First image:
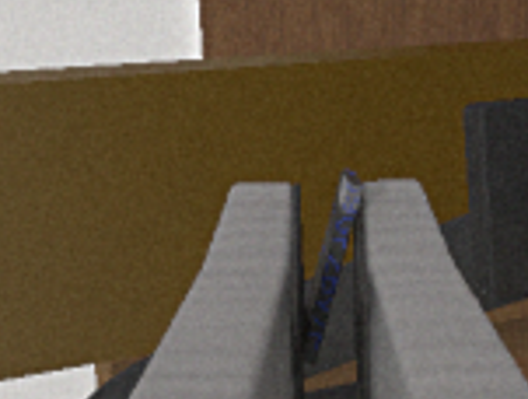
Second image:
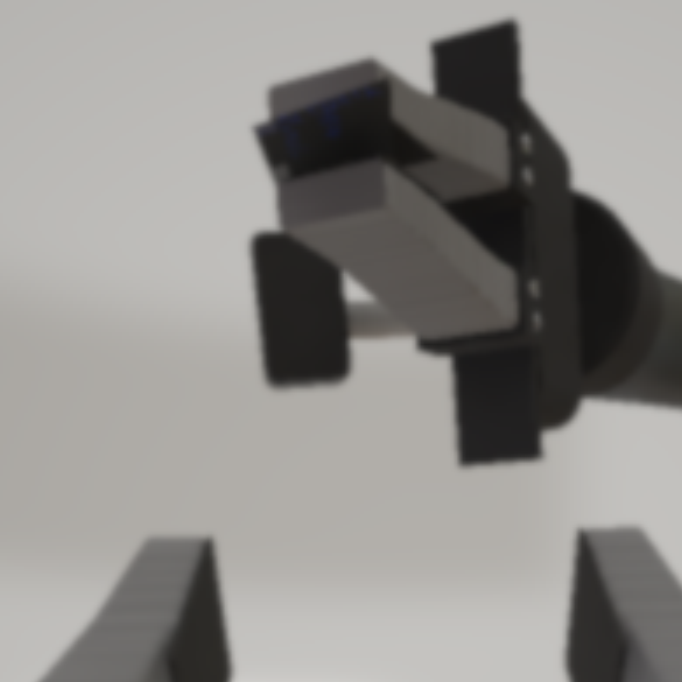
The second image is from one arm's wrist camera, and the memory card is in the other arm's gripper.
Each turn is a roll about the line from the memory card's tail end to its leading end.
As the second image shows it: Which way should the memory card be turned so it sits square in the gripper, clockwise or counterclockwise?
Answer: Clockwise
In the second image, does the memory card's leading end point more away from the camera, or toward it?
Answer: Toward
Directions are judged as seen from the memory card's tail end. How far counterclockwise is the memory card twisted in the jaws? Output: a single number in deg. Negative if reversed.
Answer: -16
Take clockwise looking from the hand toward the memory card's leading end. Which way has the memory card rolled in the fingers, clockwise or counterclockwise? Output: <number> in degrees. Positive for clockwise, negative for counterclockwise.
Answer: +16
